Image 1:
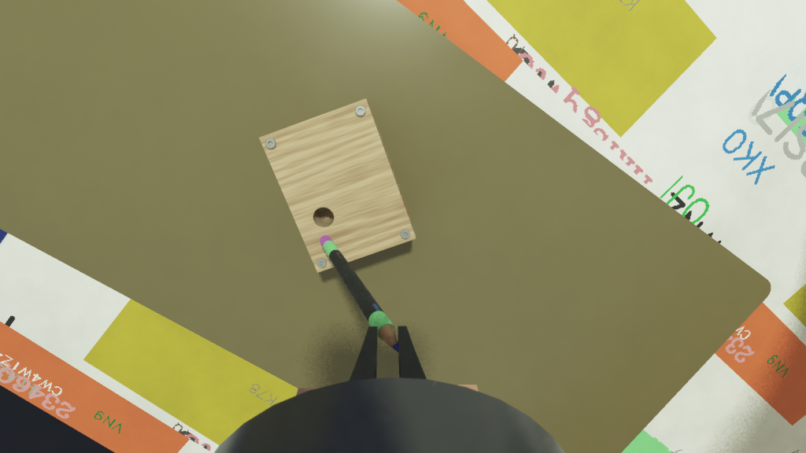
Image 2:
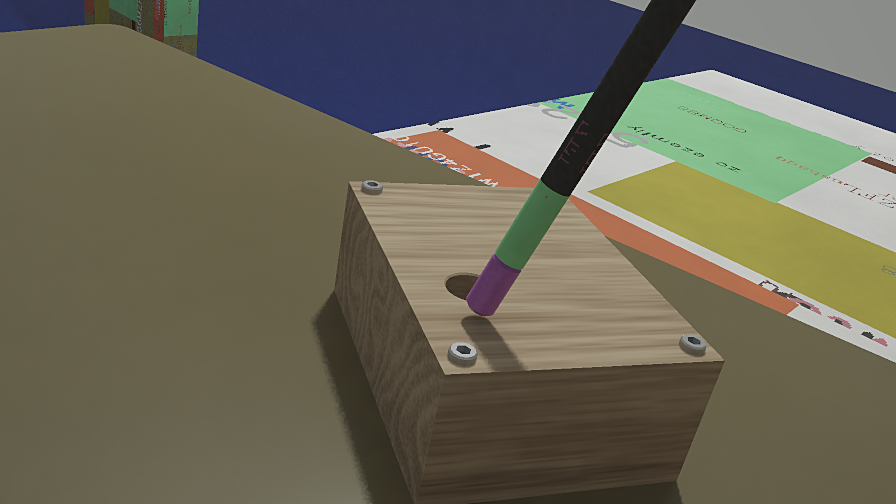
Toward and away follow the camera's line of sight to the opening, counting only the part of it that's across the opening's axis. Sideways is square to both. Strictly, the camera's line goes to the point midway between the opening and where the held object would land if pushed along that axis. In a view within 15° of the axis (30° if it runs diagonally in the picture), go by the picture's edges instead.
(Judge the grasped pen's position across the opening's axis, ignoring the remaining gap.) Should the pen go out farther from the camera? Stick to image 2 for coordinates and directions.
Yes
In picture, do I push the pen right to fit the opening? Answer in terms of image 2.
No
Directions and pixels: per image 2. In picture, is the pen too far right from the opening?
Yes
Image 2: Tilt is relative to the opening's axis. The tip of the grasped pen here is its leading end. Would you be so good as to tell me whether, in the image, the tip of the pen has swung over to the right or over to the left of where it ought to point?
It has swung 17° over to the left.
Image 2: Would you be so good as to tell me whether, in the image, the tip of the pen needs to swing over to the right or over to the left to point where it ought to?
It needs to swing 17° over to the right.
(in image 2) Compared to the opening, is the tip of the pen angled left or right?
Left.
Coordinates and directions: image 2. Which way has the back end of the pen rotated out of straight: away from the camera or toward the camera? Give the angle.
Away from the camera, 3°
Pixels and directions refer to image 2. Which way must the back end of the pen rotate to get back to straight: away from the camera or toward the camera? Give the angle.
Toward the camera, 3°
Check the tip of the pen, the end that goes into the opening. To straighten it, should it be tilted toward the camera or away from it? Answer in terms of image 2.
Away from it
